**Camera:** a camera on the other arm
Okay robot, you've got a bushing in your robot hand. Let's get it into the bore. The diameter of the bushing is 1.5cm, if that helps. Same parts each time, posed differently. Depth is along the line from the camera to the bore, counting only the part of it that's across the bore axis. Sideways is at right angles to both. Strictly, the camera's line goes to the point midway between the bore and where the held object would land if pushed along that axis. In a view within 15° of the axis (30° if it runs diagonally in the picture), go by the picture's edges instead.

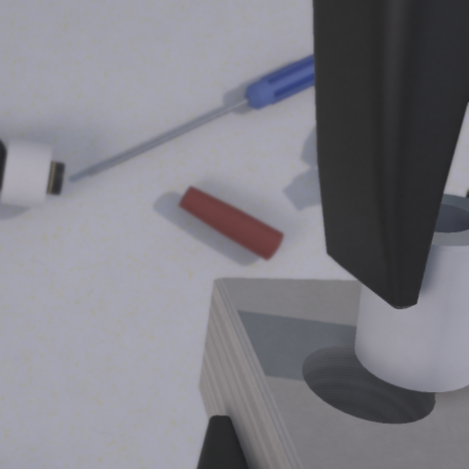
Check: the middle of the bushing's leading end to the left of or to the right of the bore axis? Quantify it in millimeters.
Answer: Right, 4.5 mm
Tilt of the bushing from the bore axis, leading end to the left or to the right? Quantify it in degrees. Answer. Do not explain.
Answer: Right, 5 degrees
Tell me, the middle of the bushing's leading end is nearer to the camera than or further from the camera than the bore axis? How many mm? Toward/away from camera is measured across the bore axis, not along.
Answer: Further, 7.8 mm
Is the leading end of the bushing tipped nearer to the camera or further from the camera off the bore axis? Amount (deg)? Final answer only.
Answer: Further, 6 degrees
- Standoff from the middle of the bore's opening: 1.3 mm

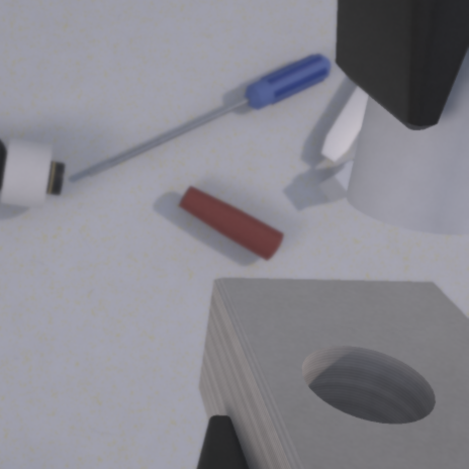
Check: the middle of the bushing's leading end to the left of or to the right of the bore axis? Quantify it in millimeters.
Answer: Right, 0.2 mm
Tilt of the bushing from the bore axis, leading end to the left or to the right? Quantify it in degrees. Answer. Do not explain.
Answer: 0 degrees
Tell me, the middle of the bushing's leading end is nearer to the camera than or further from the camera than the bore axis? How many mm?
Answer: Nearer, 0.1 mm
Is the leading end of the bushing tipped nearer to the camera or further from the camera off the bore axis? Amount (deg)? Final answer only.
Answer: 0 degrees
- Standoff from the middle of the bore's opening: 24.4 mm

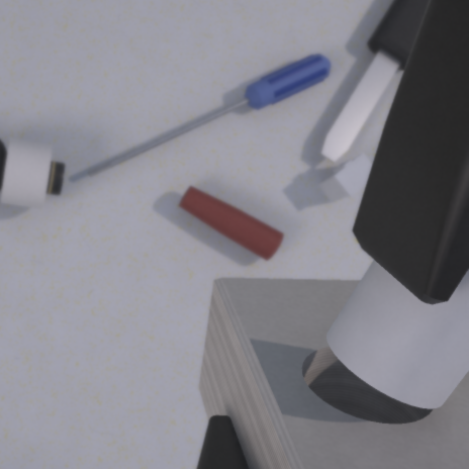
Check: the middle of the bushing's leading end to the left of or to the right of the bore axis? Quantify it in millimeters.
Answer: Right, 1.4 mm
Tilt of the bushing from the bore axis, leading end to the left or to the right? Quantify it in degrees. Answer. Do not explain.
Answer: Left, 16 degrees
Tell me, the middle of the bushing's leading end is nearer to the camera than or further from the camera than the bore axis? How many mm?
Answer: Nearer, 1.4 mm
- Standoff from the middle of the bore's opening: 4.0 mm

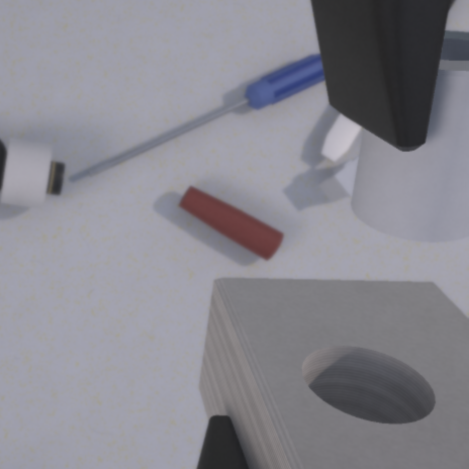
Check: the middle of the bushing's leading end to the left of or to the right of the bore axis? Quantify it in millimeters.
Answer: Right, 0.1 mm
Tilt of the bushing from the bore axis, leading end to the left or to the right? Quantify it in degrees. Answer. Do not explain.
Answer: Right, 2 degrees
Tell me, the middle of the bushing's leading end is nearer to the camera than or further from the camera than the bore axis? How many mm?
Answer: Further, 9.3 mm
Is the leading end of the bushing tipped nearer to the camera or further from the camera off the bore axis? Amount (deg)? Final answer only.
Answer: Further, 8 degrees
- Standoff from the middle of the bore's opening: 20.4 mm

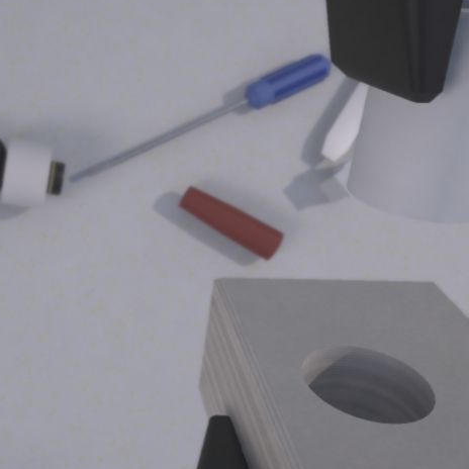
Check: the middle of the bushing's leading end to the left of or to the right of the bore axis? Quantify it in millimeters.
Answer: 0.0 mm
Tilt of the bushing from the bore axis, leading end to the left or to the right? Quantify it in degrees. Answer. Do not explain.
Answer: 0 degrees
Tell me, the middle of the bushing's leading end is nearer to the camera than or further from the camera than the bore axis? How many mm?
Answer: 0.0 mm
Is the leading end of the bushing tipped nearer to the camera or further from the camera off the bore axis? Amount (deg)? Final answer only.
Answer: 0 degrees
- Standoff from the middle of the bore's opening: 25.6 mm

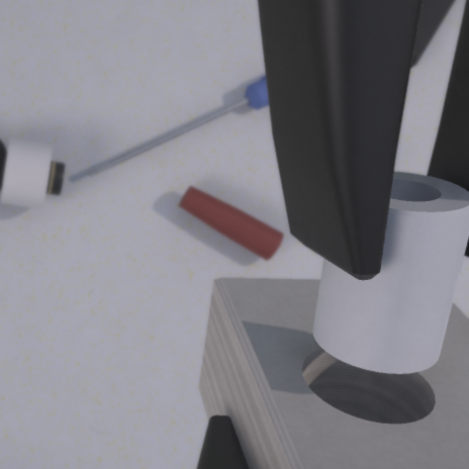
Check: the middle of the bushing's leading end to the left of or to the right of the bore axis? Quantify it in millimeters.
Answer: Left, 0.4 mm
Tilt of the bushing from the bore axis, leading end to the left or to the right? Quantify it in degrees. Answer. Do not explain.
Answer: Right, 3 degrees
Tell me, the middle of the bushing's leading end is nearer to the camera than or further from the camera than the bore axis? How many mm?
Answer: Further, 2.7 mm
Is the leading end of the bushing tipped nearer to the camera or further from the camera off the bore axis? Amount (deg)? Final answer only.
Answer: Nearer, 1 degree
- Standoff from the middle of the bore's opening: 4.7 mm
